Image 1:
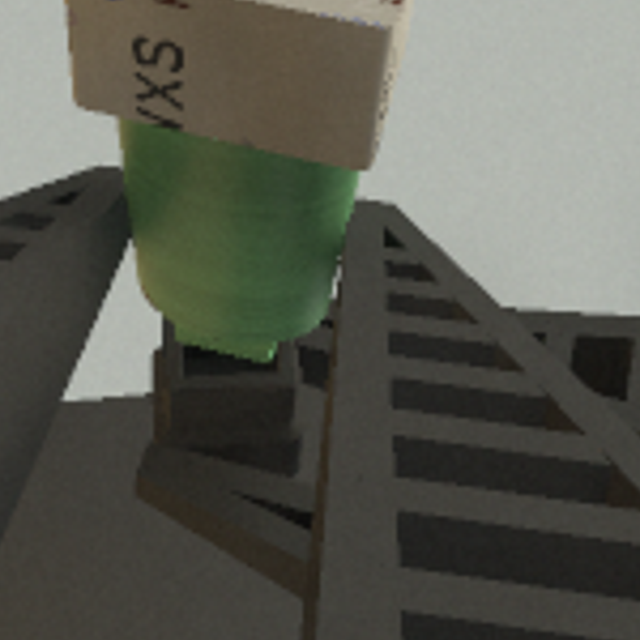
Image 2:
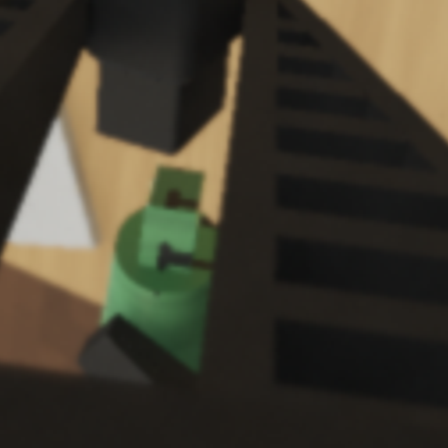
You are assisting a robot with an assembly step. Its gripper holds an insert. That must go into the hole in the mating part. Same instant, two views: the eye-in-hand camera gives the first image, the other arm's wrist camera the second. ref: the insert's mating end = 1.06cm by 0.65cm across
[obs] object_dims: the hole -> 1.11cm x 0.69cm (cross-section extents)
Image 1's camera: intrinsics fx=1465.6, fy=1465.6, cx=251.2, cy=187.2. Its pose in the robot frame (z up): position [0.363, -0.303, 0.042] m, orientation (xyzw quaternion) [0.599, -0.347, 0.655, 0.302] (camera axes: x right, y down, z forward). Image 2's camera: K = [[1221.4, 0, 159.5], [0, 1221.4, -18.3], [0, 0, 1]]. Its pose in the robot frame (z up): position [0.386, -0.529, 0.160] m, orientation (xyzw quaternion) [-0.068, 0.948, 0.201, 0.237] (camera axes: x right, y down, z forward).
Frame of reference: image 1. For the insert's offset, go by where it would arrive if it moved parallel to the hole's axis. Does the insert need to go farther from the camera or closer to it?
Farther from the camera, by 2.7 mm.
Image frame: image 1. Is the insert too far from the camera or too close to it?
Too close to the camera, by 2.7 mm.
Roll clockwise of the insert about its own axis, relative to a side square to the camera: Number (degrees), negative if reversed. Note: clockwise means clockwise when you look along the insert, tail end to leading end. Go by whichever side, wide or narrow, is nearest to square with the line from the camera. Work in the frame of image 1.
13
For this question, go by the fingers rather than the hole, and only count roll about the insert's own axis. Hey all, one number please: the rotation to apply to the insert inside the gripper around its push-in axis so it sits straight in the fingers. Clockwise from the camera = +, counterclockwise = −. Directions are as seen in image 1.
-7°
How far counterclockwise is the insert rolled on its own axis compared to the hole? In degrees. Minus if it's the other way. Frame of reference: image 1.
-19
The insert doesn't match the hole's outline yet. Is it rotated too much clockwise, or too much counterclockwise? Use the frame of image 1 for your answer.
It's rotated too much clockwise.
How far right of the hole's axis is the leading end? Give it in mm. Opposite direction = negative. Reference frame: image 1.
0.2
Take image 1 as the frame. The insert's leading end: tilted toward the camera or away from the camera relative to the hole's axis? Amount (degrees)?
toward, 3°
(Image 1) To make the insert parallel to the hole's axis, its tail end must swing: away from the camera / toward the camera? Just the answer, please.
toward
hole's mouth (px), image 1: x=228, y=347
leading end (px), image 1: x=230, y=329
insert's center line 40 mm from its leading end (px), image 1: x=242, y=81
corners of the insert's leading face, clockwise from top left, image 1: x=194, y=296, x=282, y=317, x=268, y=363, x=178, y=341
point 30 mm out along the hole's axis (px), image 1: x=234, y=197
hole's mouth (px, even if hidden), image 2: x=161, y=121
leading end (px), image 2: x=176, y=188
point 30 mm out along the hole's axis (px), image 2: x=148, y=322
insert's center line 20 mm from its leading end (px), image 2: x=159, y=318
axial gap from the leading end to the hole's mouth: 8.7 mm
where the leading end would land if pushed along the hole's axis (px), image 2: x=181, y=126
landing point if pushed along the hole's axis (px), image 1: x=229, y=367
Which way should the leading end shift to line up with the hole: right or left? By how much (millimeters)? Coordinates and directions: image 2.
left, 2.5 mm
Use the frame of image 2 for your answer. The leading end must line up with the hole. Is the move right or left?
left
